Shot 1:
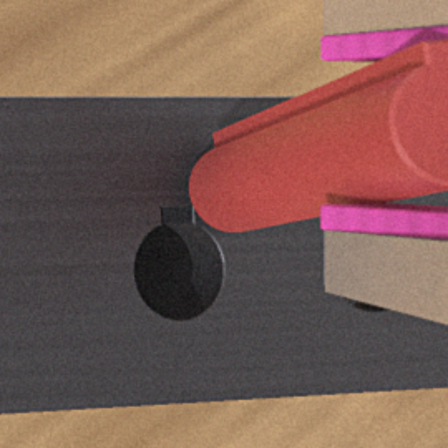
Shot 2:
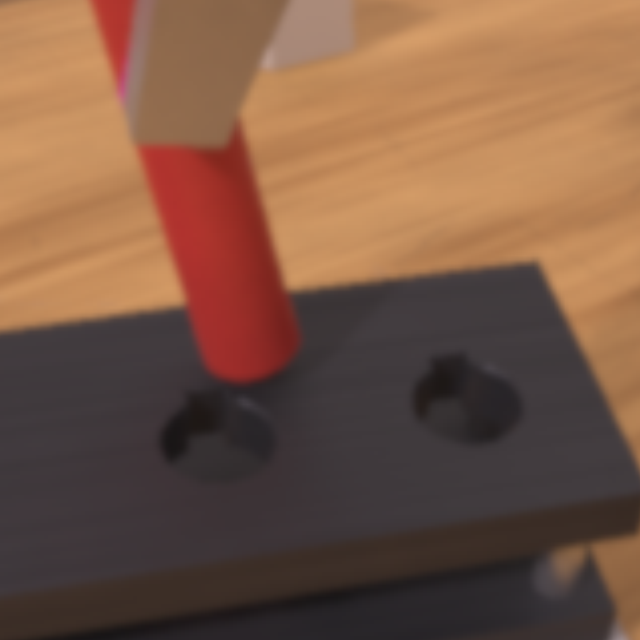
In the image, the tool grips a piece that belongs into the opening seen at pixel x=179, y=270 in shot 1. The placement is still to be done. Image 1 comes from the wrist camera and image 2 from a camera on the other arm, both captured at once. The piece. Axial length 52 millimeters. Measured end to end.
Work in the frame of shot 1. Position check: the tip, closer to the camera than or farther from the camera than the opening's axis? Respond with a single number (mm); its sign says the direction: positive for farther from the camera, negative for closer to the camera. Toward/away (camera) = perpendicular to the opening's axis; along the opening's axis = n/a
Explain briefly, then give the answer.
Shot 1: tip at (231, 189), opening at (179, 270)
Shot 2: tip at (252, 347), opening at (218, 439)
Let g be the gap along the axis, d the offset away from shot 1's camera, and s the offset downward in shot 1
s ≈ -9.5 mm
In shot 1 it looks 5.4 mm out along the axis: 0.5 g + 0.87 d + 0.05 s = 5.4
In shot 2 it looks 9.4 mm out along the axis: 0.69 g + 0.13 d - 0.72 s = 9.4
Solving: g = 2.7 mm, d = 5.2 mm
Final answer: 5.2
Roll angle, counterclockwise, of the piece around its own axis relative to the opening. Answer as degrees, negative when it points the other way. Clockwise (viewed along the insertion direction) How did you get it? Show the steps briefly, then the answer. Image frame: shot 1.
Across its tip, its midline runs from (224, 139) to (239, 239)
Matched to the opening, that would run from (227, 139) to (235, 239)
So it's rolled about 4° counterclockwise
Final answer: 4
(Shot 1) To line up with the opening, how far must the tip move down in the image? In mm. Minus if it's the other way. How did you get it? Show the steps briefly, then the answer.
Tip at (231, 189), opening at (179, 270)
Gap along the axis ≈ 2.9 mm
Pushed straight in, it lands at (218, 189)
Its miss has a component of 80.7 px up in the image
Scale that way ≈ 8.54 px/mm
Offset = 80.7 / 8.54 = 9.4 mm
Final answer: 9.4
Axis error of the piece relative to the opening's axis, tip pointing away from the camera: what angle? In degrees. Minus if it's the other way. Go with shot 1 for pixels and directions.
13
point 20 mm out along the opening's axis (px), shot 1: (280, 276)
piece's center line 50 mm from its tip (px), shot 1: (441, 126)
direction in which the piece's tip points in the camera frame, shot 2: [0.14, 0.66, 0.74]
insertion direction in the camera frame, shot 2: [-0.10, 0.66, 0.75]
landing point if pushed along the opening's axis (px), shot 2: (251, 367)
